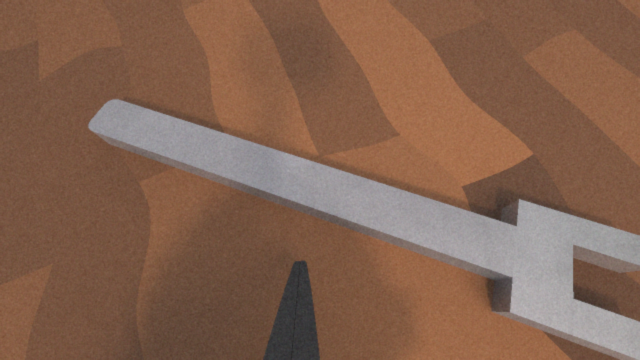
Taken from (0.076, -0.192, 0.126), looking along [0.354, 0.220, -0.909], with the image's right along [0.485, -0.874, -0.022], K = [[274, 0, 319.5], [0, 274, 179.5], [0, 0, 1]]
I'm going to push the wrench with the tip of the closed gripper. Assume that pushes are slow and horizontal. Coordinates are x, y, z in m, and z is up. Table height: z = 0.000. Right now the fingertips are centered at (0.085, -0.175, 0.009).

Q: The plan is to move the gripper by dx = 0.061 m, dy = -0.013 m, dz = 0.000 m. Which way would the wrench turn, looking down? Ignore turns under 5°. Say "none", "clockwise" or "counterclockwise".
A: none

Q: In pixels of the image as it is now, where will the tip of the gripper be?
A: (387, 162)

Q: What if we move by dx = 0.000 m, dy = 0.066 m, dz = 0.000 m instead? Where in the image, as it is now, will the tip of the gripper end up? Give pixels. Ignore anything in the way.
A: (179, 193)

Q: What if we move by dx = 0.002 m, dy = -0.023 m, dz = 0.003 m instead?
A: (354, 288)

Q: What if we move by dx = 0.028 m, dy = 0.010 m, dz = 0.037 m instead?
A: (308, 156)

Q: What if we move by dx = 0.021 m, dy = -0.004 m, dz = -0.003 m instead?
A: (332, 226)
